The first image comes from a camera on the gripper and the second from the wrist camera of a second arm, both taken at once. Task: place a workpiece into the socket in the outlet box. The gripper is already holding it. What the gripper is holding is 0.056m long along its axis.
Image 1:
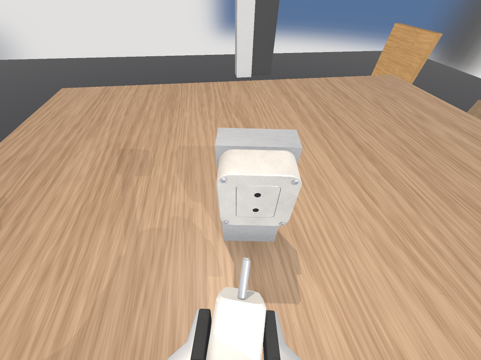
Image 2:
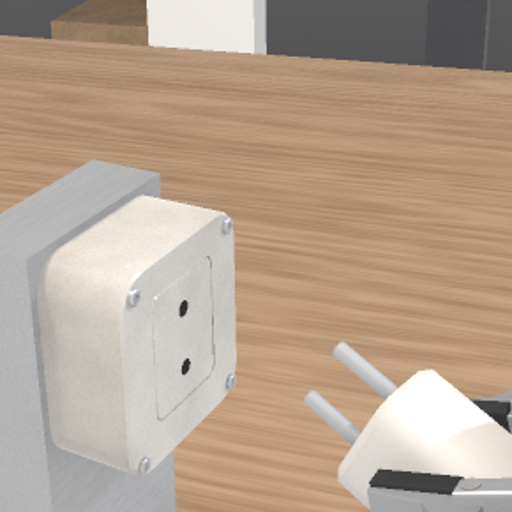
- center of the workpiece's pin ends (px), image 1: [246, 258]
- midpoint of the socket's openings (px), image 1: [256, 203]
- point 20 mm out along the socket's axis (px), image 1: [257, 225]
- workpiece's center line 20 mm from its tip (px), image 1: [241, 296]
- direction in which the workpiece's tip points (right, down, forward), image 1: [0.15, -0.94, 0.31]
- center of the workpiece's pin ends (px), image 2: [321, 371]
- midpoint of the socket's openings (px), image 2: [184, 338]
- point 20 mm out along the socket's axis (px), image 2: [247, 355]
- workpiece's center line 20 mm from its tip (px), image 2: [382, 424]
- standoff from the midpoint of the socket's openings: 46.3 mm
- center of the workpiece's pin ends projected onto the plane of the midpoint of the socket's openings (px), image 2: [168, 328]
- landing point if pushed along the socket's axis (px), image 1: [246, 196]
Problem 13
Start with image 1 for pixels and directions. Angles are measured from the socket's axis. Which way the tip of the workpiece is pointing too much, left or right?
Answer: It points too much to the right.
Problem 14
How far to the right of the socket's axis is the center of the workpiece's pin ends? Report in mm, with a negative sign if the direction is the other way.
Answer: -7.6
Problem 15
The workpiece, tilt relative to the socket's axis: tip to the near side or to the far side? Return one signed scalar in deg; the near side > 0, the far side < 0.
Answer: 25
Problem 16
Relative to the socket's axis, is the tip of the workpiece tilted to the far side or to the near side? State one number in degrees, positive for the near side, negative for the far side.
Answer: 25
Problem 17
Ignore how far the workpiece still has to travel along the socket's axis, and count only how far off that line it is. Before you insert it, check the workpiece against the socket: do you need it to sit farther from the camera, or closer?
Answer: Farther
